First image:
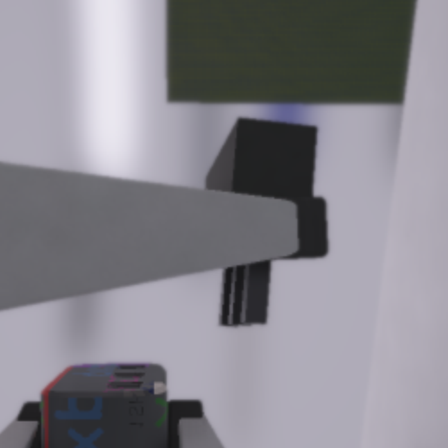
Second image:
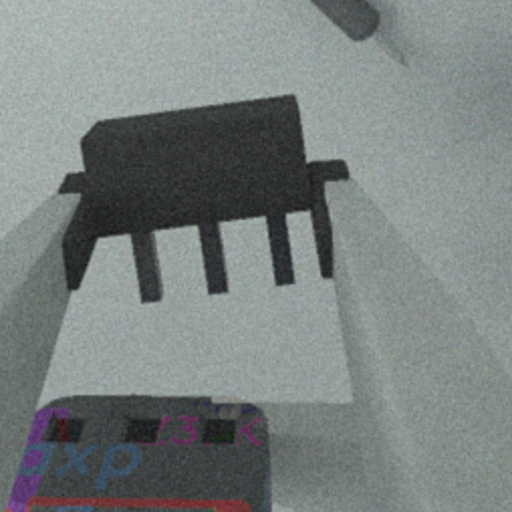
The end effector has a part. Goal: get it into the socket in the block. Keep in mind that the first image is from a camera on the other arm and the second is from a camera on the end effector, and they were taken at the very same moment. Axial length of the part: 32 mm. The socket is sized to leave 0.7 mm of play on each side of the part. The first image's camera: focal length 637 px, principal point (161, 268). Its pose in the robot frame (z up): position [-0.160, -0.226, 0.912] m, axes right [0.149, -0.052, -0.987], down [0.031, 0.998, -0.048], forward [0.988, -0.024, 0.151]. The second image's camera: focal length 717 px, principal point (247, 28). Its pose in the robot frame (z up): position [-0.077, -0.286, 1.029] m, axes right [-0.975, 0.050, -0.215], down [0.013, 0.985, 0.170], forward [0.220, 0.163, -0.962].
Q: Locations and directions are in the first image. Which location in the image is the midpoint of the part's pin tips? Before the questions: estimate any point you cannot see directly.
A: (239, 325)
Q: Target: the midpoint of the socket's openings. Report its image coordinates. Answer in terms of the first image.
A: (128, 374)
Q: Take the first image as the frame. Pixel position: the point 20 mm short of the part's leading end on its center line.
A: (248, 217)
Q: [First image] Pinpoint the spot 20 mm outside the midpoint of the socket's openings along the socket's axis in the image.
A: (127, 274)
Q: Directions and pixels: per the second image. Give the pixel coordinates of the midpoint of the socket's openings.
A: (142, 426)
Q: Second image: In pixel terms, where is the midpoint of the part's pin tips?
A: (218, 289)
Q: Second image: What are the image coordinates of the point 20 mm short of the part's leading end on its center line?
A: (202, 182)
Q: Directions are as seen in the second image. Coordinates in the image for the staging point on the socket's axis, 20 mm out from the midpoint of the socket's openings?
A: (131, 313)
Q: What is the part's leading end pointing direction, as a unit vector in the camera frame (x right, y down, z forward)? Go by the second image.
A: [0.14, 0.98, 0.11]
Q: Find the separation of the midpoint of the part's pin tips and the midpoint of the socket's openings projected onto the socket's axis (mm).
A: 10.3
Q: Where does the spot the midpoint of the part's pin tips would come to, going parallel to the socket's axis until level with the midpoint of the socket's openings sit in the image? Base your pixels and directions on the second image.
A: (222, 339)
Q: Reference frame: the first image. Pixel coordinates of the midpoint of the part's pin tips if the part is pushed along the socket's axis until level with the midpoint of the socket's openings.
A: (240, 381)
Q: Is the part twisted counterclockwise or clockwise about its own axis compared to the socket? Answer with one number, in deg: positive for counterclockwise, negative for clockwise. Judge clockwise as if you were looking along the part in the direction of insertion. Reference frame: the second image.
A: 4
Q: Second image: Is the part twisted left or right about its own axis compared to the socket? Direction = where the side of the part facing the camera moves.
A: Right
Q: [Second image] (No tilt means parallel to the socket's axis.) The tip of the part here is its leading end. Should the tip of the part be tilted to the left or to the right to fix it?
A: The tip should be tilted to the left.
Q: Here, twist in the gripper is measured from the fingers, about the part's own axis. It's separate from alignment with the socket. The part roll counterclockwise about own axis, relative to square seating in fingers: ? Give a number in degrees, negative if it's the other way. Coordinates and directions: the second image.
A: 0
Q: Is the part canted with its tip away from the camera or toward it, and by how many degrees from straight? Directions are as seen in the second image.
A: Tip toward the camera, 7°
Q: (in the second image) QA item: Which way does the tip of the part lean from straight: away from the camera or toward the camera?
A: The tip leans 7° toward the camera.
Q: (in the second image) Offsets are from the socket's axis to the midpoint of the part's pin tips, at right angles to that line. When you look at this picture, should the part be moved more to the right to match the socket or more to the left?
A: left
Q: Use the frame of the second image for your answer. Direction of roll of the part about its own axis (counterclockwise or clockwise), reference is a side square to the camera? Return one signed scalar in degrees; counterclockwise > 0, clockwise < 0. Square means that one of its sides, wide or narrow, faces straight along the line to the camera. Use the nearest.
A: -7
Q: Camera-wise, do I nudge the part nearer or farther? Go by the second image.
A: nearer
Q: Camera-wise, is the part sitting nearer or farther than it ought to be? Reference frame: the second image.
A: farther
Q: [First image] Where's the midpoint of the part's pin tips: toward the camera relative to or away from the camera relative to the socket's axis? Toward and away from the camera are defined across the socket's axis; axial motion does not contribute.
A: Toward
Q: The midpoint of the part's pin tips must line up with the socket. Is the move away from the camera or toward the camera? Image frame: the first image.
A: Away
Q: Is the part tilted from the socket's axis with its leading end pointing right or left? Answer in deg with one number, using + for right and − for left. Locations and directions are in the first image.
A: -6
